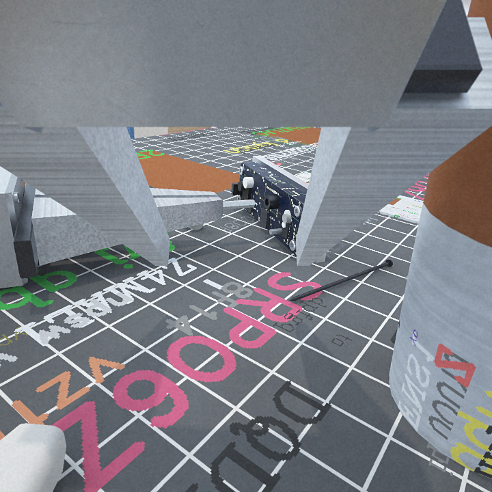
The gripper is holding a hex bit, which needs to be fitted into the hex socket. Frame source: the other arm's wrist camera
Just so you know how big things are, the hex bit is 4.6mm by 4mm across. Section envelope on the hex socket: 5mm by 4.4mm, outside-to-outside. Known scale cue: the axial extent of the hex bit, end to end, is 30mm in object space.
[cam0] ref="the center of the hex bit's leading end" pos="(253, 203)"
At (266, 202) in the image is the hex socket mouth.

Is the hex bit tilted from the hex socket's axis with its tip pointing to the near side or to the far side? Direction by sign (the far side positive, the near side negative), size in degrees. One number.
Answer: 0.0
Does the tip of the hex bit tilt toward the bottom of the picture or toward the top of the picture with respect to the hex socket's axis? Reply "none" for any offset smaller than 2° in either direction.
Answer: none
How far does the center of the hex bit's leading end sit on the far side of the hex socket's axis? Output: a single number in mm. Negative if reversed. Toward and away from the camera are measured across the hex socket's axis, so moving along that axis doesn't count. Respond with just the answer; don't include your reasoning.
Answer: 0.0
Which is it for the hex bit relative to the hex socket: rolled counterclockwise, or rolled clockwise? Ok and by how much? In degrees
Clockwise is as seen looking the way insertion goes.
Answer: Unclear from this view: somewhere between 33.0° clockwise and 26.0° counterclockwise. A closer look or another angle would help.
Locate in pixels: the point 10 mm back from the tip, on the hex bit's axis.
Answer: (238, 204)
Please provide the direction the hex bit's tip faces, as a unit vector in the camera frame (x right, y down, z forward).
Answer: [0.92, -0.11, 0.38]
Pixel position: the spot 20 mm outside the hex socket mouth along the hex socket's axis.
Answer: (235, 204)
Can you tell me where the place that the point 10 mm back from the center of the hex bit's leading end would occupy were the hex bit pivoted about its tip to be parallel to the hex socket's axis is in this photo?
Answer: (238, 204)
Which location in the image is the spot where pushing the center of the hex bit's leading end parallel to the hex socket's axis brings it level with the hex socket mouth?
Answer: (266, 202)
